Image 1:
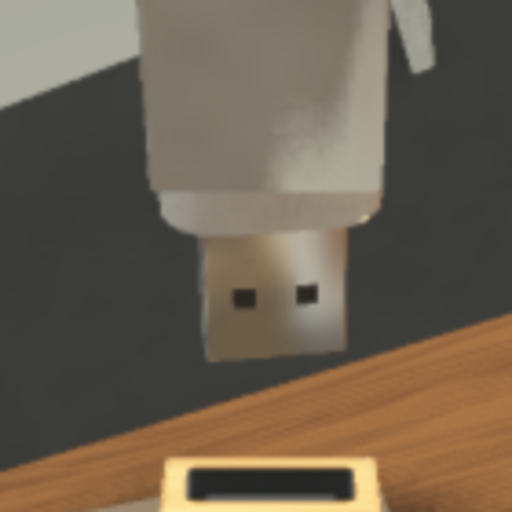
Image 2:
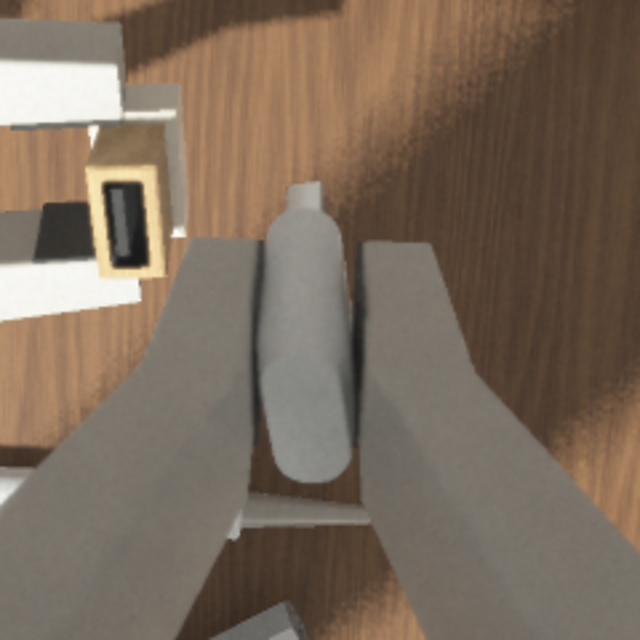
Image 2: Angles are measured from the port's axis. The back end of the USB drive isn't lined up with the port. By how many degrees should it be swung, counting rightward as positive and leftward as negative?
+3°
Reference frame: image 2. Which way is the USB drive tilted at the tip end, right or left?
Right
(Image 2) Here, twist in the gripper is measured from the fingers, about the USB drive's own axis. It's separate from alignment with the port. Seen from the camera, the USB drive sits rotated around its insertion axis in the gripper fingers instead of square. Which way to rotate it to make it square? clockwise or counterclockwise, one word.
clockwise
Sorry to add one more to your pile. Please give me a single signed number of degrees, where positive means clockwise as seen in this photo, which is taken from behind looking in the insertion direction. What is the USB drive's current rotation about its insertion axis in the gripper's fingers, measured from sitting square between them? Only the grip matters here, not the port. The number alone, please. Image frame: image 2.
-9
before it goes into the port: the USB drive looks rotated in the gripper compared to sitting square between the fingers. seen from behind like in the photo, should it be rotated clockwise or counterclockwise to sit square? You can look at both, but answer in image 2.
clockwise
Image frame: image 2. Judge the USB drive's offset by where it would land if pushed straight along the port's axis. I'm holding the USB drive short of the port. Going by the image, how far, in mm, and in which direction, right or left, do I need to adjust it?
23.1 mm, left
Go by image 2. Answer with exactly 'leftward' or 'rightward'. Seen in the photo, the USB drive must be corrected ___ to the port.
leftward
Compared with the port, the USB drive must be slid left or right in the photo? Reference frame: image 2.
Left
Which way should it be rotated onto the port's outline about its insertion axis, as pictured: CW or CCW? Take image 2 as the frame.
CW
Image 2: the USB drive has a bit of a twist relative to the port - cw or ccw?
ccw
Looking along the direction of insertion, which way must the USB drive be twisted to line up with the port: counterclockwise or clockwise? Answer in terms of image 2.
clockwise
